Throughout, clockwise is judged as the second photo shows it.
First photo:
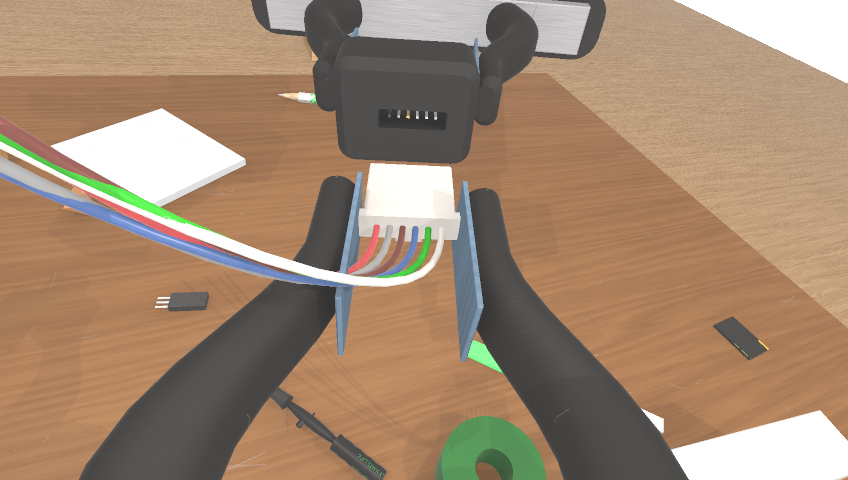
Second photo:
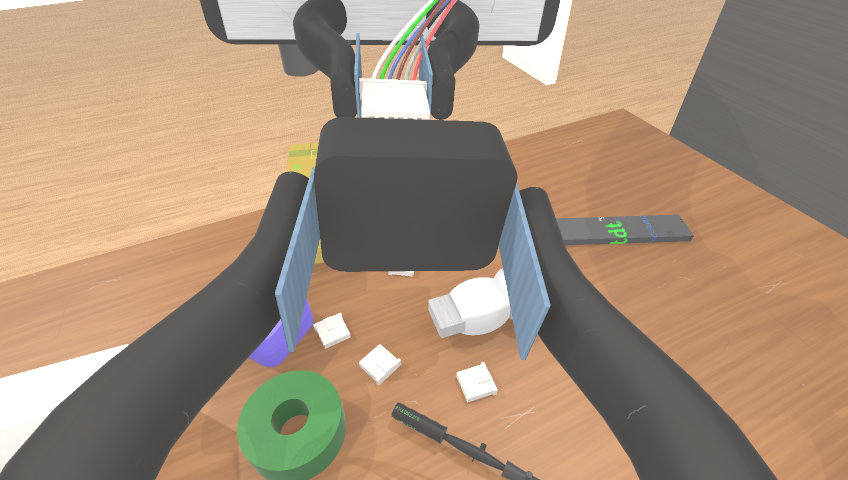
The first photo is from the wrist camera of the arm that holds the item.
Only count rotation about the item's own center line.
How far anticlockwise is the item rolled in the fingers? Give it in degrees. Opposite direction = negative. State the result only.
-2.8

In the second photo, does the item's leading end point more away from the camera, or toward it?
toward
